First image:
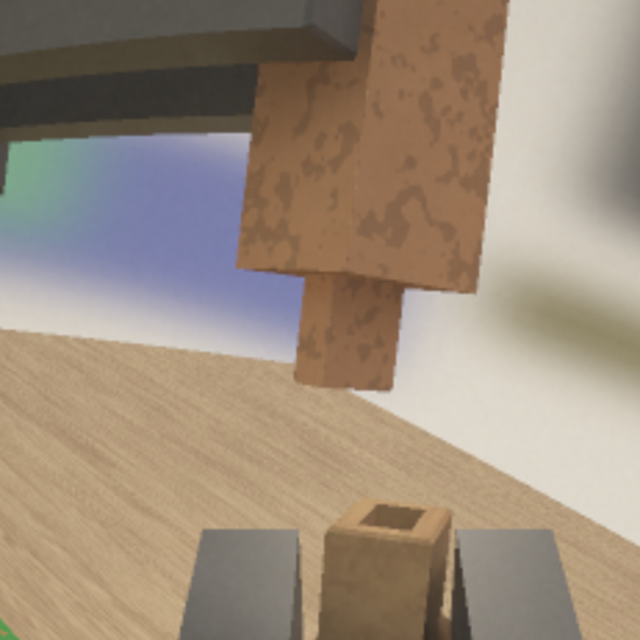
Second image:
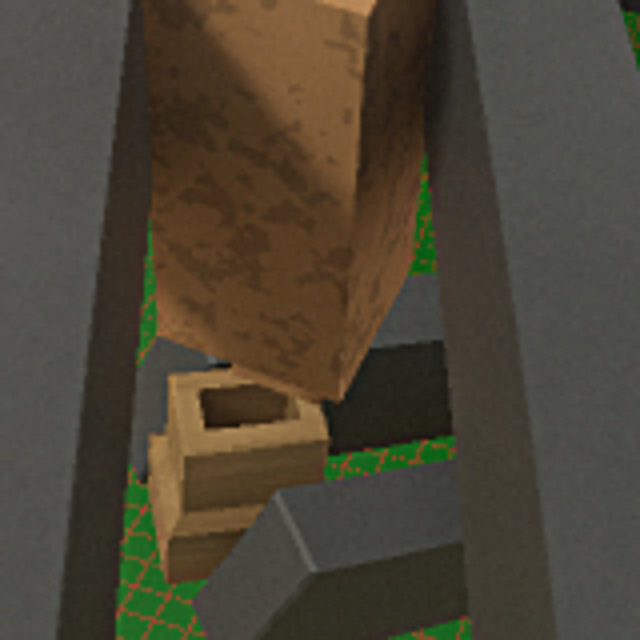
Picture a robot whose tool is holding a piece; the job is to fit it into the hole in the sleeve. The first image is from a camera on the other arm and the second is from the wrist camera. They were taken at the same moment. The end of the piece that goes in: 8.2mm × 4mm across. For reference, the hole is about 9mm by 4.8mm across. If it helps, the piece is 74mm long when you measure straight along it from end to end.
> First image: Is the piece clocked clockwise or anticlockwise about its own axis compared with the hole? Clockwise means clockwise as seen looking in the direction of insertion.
clockwise
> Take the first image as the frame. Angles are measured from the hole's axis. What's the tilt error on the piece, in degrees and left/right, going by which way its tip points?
1.9° left
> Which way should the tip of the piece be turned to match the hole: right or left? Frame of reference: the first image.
Right
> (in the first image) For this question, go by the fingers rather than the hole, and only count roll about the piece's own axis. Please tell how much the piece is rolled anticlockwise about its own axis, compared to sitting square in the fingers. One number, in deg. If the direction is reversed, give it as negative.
-24.6
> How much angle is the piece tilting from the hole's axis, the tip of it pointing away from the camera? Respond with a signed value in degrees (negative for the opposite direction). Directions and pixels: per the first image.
-3.2
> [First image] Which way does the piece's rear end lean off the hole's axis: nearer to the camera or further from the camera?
further
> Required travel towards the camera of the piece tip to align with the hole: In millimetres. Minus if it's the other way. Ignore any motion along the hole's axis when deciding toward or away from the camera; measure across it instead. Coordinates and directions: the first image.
0
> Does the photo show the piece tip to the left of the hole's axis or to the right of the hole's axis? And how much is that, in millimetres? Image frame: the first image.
left, 5 mm
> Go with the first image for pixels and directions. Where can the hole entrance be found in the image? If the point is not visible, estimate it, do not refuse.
(393, 516)
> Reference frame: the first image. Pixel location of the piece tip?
(343, 387)
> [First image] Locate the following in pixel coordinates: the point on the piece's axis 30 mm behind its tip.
(381, 59)
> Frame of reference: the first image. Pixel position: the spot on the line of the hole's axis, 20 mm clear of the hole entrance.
(412, 297)
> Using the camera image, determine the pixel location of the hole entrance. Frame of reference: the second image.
(248, 404)
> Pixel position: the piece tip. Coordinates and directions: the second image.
(285, 374)
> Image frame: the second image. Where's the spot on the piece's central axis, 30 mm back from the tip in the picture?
(292, 117)
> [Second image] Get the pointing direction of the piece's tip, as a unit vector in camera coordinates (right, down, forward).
[0.00, 0.80, 0.60]
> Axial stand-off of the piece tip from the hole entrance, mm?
11 mm
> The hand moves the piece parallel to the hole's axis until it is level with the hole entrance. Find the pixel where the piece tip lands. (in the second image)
(274, 448)
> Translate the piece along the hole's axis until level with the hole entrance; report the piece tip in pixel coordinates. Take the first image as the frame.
(334, 512)
